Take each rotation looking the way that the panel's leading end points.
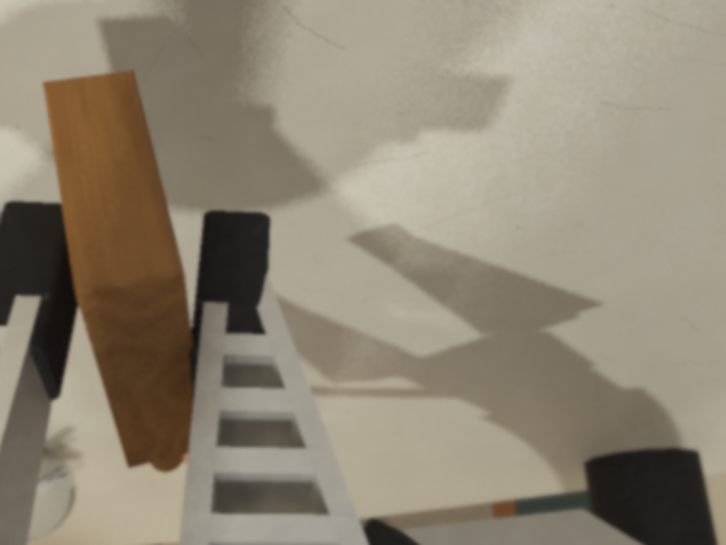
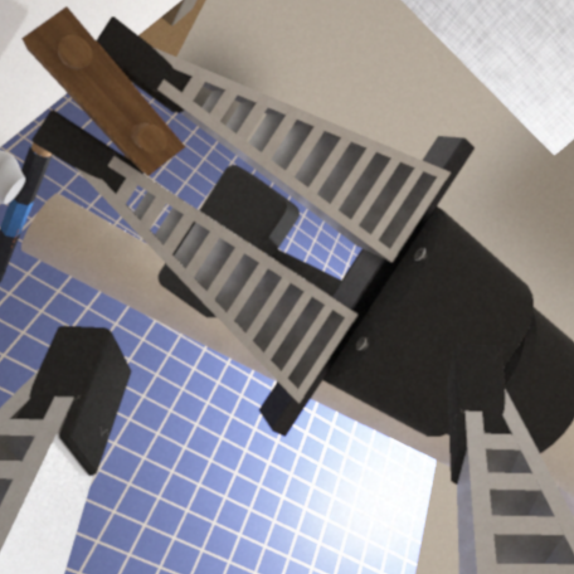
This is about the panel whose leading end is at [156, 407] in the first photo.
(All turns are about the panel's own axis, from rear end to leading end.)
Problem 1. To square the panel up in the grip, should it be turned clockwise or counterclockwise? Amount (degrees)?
clockwise, 16 degrees

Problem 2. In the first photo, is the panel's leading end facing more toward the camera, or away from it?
away
